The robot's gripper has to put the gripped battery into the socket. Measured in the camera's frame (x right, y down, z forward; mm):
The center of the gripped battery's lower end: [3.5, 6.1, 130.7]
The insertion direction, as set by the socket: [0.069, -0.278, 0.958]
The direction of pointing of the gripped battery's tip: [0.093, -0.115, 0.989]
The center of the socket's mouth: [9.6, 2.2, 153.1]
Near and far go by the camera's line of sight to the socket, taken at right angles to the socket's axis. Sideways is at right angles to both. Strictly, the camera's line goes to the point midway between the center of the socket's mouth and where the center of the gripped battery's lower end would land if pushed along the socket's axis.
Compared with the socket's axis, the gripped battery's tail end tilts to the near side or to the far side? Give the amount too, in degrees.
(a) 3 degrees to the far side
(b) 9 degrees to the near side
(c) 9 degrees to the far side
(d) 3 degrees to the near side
b

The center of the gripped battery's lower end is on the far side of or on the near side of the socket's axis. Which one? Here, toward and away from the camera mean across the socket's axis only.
near side

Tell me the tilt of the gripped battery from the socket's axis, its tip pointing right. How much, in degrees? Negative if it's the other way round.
2

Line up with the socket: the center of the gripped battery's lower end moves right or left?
right
